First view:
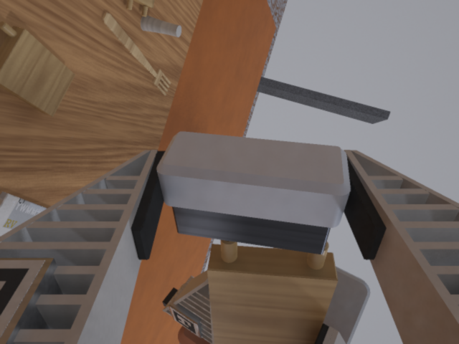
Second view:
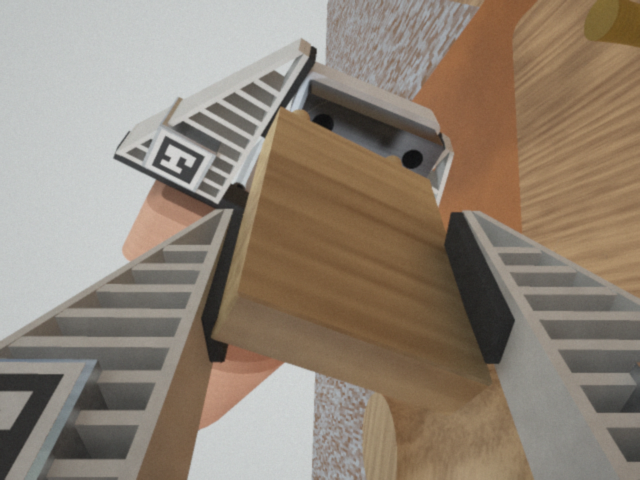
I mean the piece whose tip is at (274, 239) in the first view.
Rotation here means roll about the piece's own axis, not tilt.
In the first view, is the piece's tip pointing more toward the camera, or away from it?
toward
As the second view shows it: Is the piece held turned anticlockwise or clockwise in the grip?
clockwise
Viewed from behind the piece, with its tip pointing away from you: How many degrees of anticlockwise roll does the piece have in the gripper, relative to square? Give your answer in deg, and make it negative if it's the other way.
-27
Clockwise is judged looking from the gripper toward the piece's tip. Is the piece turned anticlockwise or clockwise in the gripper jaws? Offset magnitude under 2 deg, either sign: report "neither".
clockwise
